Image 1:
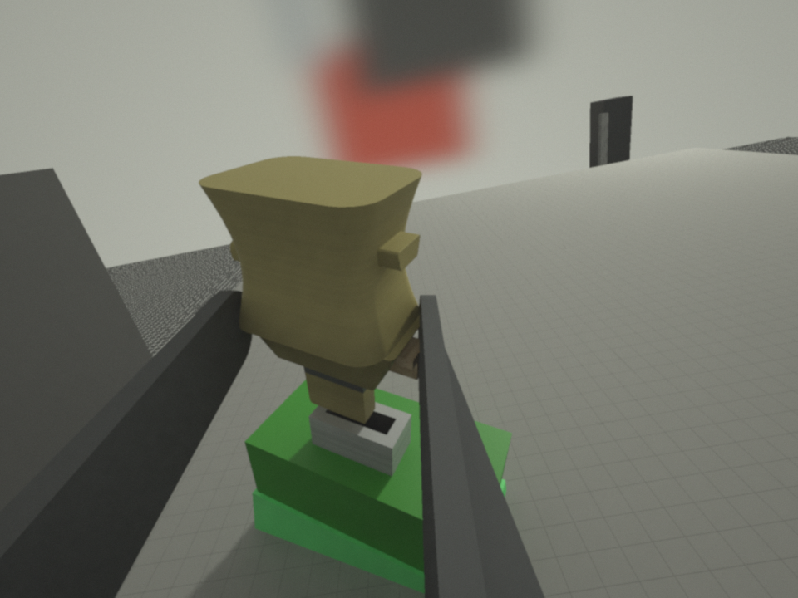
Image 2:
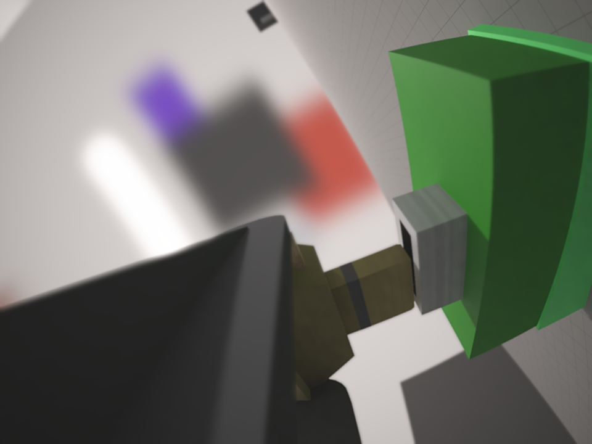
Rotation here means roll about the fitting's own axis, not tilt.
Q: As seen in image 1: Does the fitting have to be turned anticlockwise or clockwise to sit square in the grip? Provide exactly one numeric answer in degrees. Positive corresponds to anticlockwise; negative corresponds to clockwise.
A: 25
